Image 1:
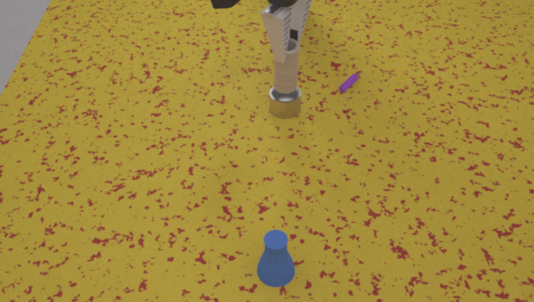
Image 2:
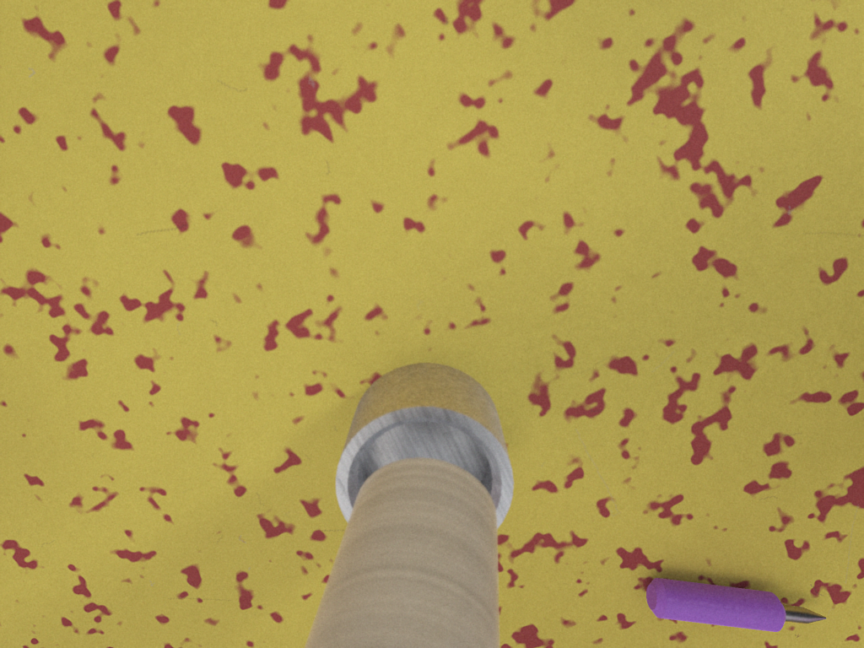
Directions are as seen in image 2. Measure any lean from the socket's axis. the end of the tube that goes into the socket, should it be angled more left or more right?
left

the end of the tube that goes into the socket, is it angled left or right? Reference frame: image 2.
right

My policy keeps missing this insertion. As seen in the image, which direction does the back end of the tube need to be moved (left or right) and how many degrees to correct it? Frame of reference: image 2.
Right, 5 degrees

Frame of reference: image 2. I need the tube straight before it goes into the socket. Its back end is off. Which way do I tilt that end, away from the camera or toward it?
Toward the camera.

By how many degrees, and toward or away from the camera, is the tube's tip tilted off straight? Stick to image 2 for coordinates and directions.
5 degrees, toward the camera.
